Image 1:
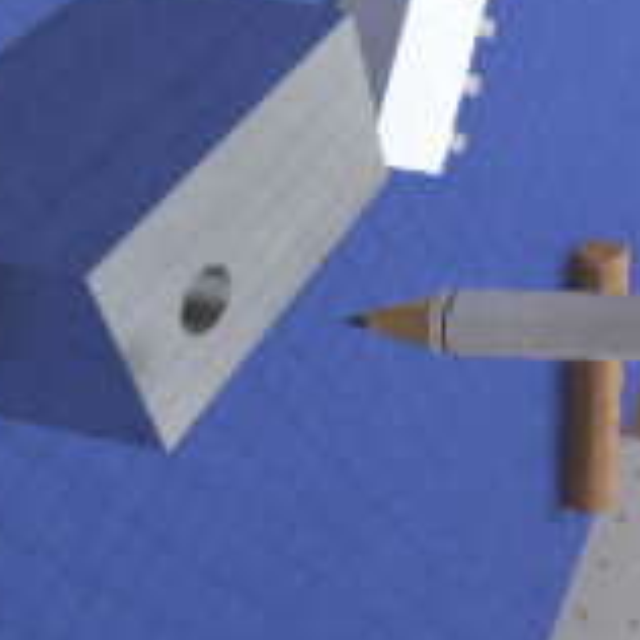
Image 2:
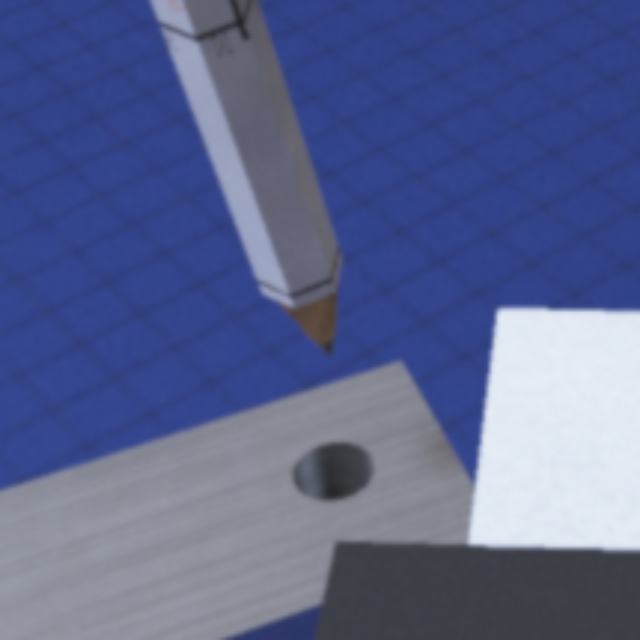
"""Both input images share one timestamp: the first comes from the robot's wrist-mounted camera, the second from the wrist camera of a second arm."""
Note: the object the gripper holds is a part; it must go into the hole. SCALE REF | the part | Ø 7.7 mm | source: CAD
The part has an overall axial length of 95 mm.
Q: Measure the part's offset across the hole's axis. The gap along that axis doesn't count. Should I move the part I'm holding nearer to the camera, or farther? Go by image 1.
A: I should move it farther.
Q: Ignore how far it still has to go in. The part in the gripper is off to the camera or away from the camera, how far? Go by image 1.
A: To the camera, 3.2 mm.
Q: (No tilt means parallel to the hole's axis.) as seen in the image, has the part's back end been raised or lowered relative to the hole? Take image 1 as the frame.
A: it's been raised.
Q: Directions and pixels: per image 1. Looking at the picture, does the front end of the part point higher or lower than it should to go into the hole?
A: lower
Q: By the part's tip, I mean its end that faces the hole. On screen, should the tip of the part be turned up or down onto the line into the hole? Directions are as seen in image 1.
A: up
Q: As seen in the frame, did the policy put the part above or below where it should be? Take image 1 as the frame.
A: Above
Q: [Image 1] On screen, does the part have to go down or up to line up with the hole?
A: Down
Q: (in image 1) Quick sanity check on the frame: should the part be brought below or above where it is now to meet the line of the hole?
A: Below
